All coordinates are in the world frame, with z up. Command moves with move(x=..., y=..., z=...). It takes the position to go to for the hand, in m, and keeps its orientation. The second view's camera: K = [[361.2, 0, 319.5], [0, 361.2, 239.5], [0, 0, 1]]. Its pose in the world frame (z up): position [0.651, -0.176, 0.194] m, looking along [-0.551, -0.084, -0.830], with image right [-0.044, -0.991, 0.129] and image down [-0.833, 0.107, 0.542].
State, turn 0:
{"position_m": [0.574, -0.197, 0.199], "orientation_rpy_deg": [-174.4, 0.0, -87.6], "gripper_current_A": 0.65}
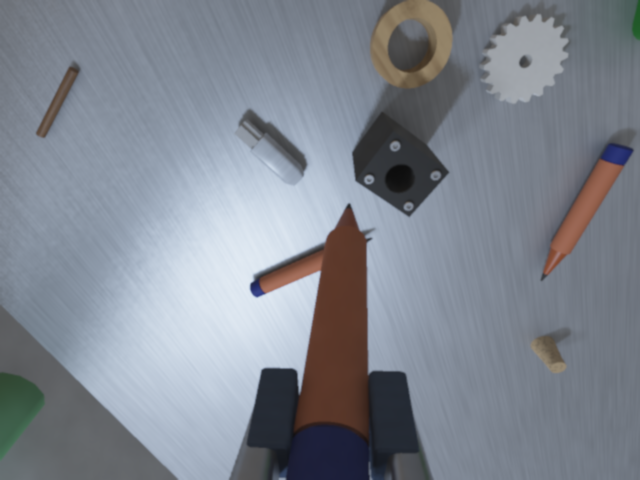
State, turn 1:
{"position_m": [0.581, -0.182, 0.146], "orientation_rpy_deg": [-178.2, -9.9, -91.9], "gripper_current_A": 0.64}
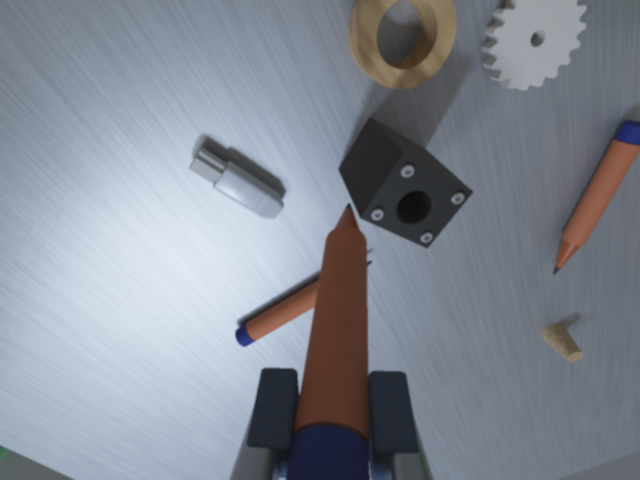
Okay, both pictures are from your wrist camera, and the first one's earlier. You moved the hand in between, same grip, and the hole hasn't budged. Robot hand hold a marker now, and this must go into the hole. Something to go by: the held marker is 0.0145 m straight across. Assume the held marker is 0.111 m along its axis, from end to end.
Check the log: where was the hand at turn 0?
[0.574, -0.197, 0.199]

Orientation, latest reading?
[-178.2, -9.9, -91.9]
